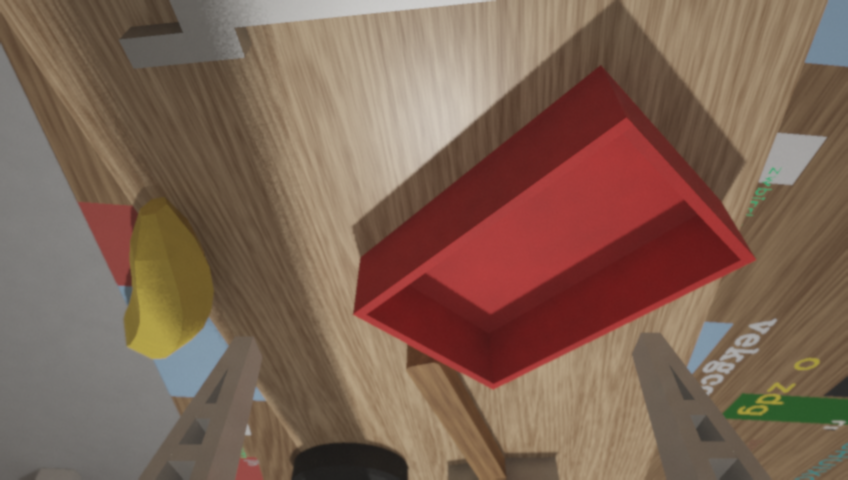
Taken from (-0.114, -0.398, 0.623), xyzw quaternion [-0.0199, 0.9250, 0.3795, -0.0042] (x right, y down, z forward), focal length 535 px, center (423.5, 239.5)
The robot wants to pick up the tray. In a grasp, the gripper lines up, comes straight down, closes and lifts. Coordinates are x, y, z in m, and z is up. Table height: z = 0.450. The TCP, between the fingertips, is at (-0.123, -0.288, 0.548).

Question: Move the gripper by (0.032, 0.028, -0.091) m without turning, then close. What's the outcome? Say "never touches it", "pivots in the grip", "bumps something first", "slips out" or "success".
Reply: bumps something first

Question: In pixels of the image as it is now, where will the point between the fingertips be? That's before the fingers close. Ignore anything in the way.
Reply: (357, 193)

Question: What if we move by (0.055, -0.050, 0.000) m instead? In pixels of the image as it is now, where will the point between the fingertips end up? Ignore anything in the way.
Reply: (153, 174)

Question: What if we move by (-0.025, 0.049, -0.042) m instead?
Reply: (501, 326)

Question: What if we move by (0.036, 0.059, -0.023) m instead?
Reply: (331, 383)

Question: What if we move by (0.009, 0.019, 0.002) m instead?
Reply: (408, 391)

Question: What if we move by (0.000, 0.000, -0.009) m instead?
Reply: (444, 315)

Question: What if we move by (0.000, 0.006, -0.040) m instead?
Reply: (441, 248)

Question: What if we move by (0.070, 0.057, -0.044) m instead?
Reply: (247, 328)
